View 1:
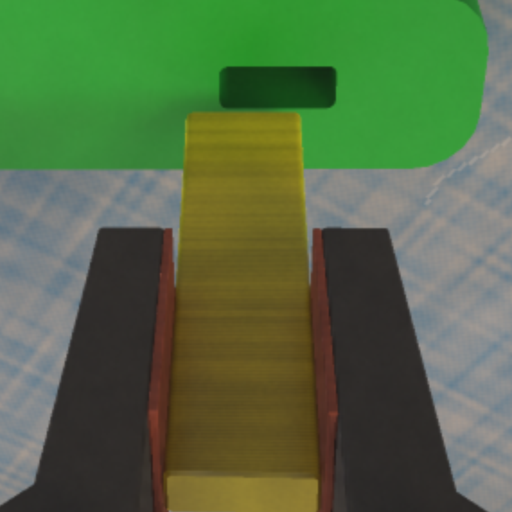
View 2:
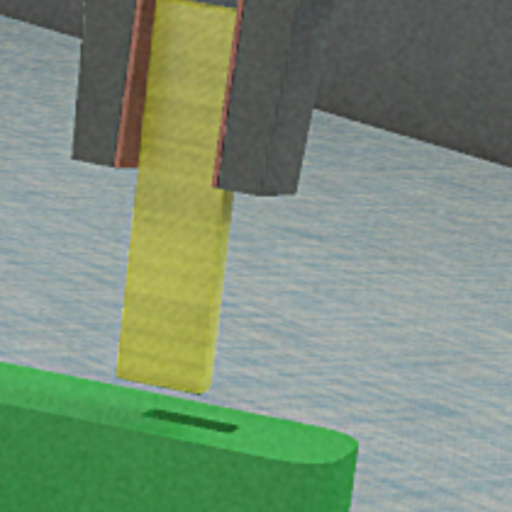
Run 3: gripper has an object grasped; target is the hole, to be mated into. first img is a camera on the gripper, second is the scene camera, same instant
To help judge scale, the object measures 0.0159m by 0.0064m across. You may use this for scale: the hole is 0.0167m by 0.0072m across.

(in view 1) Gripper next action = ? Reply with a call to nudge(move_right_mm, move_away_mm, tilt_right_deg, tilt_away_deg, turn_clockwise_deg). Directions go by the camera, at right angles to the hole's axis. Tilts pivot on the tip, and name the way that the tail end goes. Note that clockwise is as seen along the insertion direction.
nudge(5.0, -2.9, 0, 0, 0)
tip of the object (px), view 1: (243, 129)
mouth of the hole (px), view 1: (277, 87)
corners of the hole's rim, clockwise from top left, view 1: (219, 66), (337, 65), (335, 108), (219, 108)
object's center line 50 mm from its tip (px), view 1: (242, 386)
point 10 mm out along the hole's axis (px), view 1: (278, 127)
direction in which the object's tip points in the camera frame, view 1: [0.07, -0.61, 0.79]
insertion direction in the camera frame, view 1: [0.07, -0.61, 0.79]
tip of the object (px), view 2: (163, 384)
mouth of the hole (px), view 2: (191, 420)
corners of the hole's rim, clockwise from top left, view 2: (139, 415), (152, 407), (242, 426), (230, 433)
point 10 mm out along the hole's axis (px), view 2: (197, 365)
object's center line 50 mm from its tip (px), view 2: (195, 96)
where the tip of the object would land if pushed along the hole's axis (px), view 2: (159, 418)
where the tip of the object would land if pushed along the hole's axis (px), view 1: (243, 105)
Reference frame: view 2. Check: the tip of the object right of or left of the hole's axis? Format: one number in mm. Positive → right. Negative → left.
-5.6
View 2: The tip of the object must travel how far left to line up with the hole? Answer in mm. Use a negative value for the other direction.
-5.6
